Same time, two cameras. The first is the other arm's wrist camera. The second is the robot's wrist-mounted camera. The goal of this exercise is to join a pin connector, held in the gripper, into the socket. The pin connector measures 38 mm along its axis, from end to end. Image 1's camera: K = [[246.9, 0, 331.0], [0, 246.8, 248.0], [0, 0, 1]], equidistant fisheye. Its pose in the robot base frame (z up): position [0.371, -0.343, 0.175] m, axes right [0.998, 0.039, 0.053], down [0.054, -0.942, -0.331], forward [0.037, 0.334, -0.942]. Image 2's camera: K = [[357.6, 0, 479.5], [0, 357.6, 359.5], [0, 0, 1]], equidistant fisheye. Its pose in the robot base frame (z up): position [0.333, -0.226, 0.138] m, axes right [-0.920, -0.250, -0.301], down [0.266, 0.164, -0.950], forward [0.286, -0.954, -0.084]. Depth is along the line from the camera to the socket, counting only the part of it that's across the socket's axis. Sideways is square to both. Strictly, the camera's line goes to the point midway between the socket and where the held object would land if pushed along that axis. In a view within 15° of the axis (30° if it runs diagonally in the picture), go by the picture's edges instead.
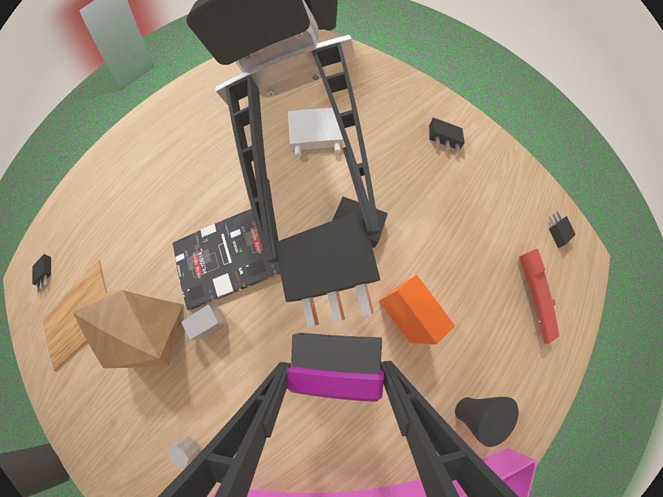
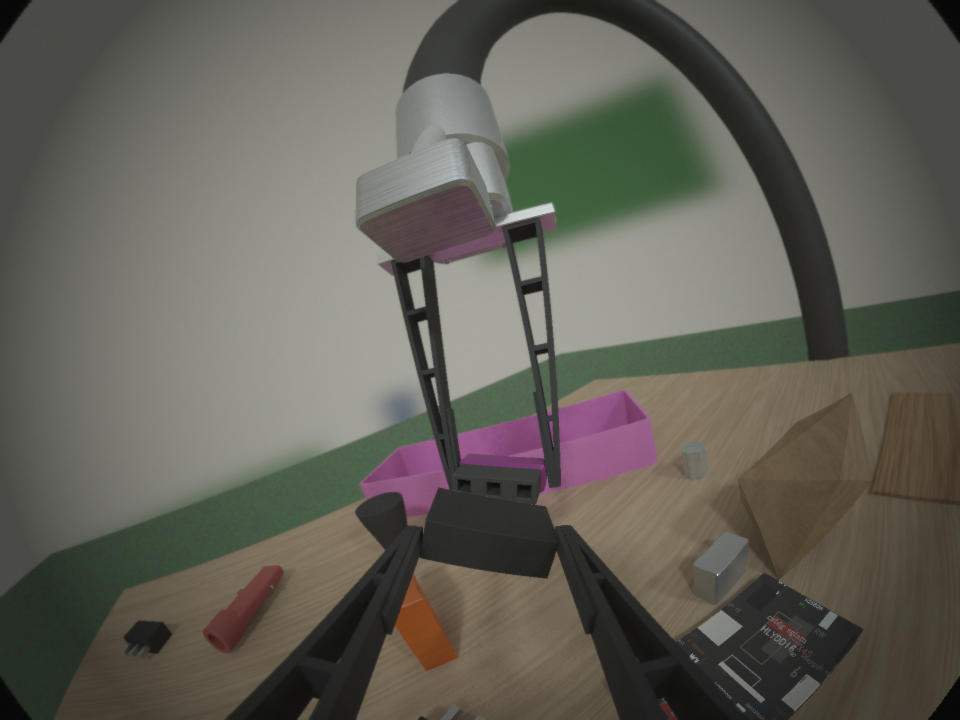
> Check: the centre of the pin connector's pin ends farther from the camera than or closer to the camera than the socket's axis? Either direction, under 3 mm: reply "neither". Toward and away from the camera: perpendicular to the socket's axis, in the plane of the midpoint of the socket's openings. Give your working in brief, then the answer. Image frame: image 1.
Image 1: leading end at (339, 320), socket at (337, 336)
Image 2: leading end at (488, 501), socket at (493, 489)
Let g be the gap along the axis, d the offset away from image 1's camera, and s the offset to the right in image 1
s ≈ 0.4 mm
In image 1 it looks 6.4 mm out along the axis: 0.99 g + 0.12 d = 6.4
In image 2 it looks 1.0 mm across the axis (right is positive): 0.64 d - 0.77 s = 1.0
Solving: g = 6.2 mm, d = 2.0 mm
Answer: neither
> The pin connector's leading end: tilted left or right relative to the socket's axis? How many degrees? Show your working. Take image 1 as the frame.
Leading end at (339, 320)
30 mm back along its center line: (322, 248)
If it were straight, that would be at (342, 246)
The difference has a component of 19.3 px left
At about 2.44 px/mm, that's 19.3 / 2.44 = 7.9 mm
Its back end leans asin(7.9 / 30) = 15° that way, so its leading end points right
Answer: Right, 15 degrees
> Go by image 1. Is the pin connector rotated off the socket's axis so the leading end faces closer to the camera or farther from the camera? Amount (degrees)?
Farther, 1 degree
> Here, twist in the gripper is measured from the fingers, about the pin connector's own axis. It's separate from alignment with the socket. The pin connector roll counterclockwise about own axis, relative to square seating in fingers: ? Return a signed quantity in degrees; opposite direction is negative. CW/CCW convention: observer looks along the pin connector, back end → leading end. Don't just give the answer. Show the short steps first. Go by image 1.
Across its leading end, its midline runs from (309, 326) to (372, 313)
Square in the fingers, that would run from (306, 327) to (373, 312)
So it's rolled about 11° clockwise
Answer: -11
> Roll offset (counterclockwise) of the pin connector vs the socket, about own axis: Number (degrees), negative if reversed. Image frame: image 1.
-11
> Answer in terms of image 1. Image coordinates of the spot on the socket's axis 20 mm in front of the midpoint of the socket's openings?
(339, 285)
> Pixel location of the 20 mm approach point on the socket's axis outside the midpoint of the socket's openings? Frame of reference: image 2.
(478, 513)
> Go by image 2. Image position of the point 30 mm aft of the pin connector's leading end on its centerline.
(488, 539)
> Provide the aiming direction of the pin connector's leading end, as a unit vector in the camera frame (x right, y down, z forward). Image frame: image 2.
[0.02, 0.00, 1.00]
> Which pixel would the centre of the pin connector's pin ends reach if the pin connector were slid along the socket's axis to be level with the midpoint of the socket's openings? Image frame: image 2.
(492, 494)
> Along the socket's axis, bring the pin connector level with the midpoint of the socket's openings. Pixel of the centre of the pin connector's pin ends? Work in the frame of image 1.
(338, 336)
